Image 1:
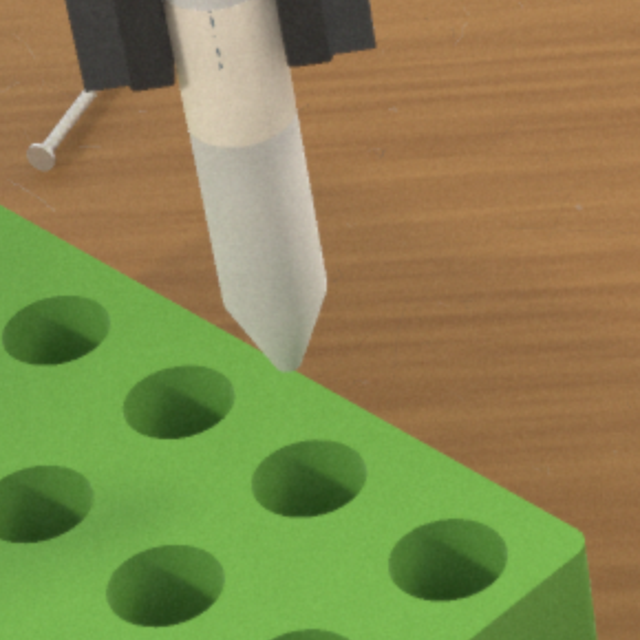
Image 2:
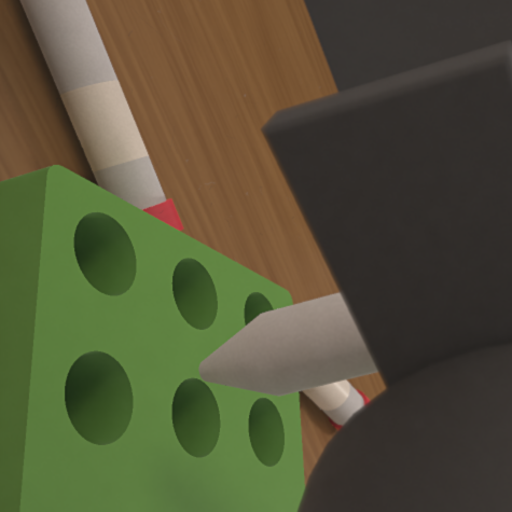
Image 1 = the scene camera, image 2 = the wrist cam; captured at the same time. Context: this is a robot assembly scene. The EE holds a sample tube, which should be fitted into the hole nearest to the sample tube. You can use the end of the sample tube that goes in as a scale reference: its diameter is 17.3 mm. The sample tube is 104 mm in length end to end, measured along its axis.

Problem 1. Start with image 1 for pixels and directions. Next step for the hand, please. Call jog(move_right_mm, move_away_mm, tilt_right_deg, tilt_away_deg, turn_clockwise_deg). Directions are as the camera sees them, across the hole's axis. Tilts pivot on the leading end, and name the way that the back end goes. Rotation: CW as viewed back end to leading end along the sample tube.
jog(-0.2, -0.5, 0, 0, 0)
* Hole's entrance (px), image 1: (309, 478)
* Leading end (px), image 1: (288, 363)
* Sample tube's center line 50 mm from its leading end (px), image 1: (242, 121)
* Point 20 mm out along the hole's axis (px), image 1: (292, 389)
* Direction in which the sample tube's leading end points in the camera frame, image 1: [0.12, 0.76, 0.64]
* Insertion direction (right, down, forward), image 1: [0.12, 0.76, 0.64]
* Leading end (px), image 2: (205, 371)
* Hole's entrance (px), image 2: (100, 397)
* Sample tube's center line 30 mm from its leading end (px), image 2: (338, 337)
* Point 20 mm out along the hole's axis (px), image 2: (184, 375)
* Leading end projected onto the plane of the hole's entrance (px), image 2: (99, 398)
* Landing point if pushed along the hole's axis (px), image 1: (309, 476)
